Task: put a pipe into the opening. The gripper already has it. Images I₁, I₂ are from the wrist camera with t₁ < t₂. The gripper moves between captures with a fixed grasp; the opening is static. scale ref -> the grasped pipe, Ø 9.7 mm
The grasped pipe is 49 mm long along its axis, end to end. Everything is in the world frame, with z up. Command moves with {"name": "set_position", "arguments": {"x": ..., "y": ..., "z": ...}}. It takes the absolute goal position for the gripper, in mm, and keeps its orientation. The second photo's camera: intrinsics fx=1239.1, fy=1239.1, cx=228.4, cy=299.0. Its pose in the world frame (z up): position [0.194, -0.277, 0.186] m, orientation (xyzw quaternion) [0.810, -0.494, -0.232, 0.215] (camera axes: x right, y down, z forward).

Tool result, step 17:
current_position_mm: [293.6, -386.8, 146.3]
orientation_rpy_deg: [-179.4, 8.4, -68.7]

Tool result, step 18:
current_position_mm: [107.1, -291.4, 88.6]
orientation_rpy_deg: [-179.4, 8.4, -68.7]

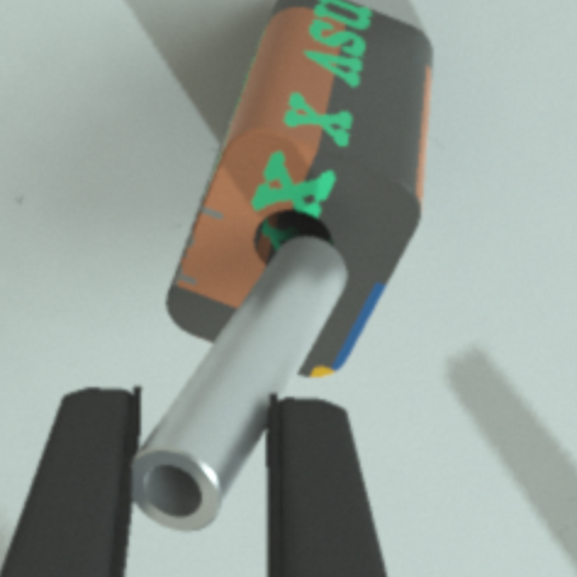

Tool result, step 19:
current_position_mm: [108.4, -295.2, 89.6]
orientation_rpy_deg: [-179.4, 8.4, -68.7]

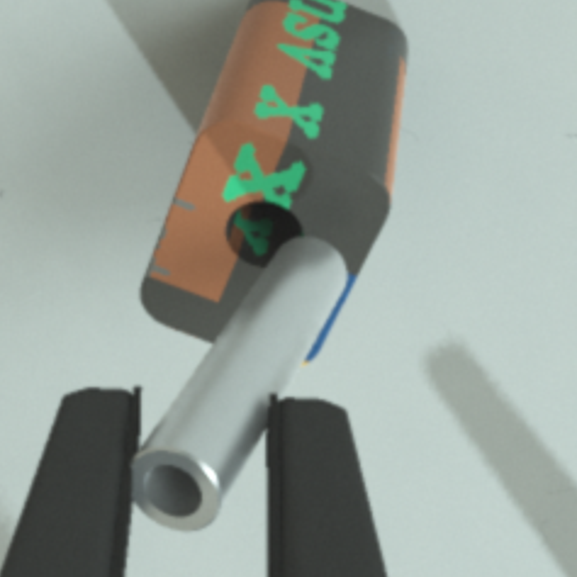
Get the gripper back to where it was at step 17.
{"name": "set_position", "arguments": {"x": 293.6, "y": -386.8, "z": 146.3}}
